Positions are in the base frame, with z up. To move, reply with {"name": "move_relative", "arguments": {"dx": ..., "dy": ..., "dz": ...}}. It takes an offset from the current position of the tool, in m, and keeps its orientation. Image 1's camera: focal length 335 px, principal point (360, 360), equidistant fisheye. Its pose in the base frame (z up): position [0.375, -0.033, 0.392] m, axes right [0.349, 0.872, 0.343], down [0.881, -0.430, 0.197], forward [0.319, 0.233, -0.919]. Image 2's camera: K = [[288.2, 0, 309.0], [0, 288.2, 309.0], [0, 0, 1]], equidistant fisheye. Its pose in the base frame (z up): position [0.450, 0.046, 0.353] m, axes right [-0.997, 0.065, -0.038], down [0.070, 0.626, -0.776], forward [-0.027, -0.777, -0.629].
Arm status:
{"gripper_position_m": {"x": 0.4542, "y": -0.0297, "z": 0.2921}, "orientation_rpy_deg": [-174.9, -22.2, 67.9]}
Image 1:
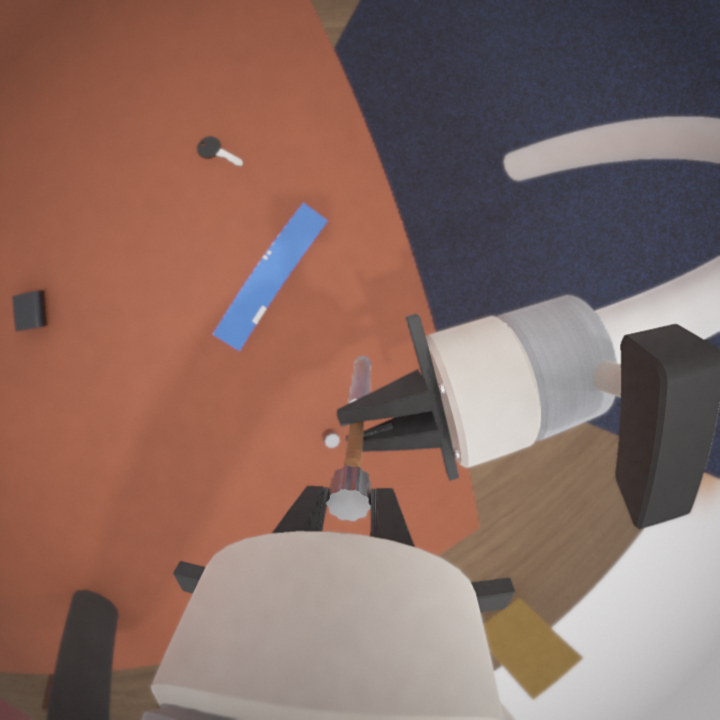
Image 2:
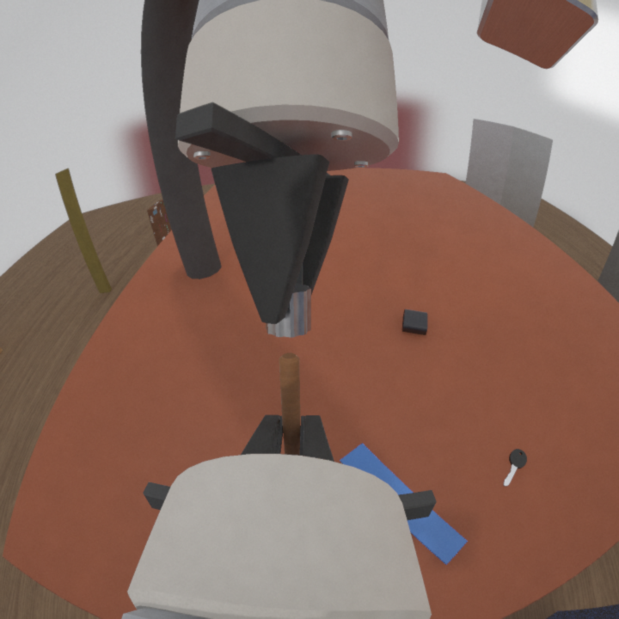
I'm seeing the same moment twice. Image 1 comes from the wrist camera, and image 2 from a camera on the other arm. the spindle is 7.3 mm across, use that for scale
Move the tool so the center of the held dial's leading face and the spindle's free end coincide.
{"name": "move_relative", "arguments": {"dx": 0.0006, "dy": 0.0039, "dz": -0.0094}}
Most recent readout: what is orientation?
[-174.9, -22.2, 67.9]
